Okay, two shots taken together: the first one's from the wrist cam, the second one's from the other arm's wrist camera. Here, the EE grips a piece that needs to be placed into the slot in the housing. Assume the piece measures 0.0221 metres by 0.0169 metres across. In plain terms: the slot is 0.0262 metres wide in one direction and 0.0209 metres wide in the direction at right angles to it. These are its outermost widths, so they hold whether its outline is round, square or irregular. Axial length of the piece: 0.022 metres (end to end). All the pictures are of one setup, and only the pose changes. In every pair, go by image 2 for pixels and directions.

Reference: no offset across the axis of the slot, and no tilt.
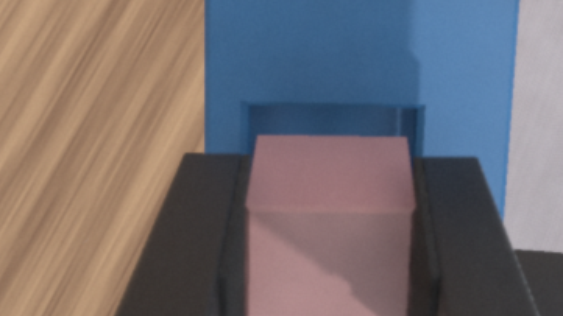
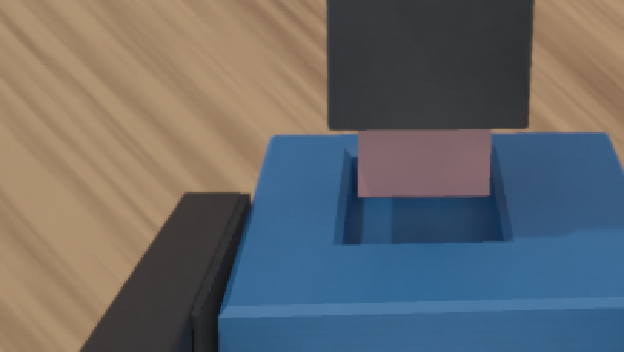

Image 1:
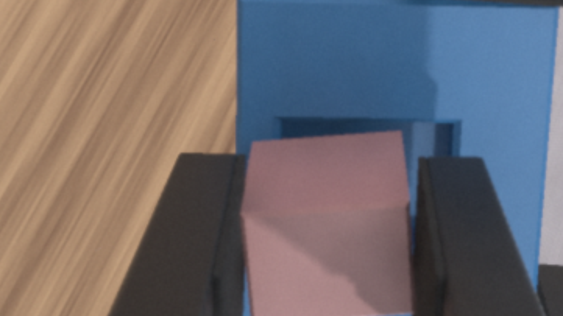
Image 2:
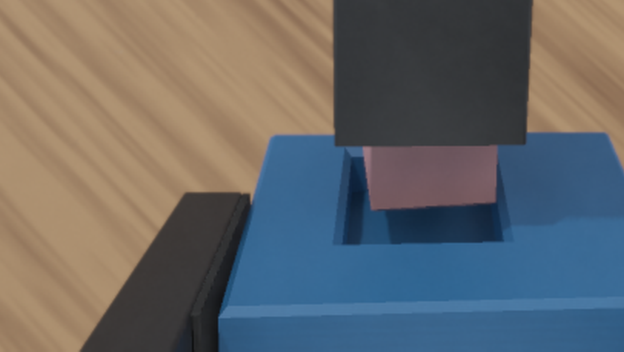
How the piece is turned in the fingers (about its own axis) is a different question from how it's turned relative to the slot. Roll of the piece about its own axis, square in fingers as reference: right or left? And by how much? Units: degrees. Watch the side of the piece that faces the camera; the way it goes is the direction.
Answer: right, 5.6 degrees

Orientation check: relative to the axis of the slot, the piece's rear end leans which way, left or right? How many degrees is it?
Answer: 0.0 degrees

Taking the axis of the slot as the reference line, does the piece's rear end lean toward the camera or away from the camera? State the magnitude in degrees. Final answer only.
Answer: 0.0 degrees

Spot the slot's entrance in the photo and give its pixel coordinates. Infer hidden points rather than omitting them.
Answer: [422, 190]
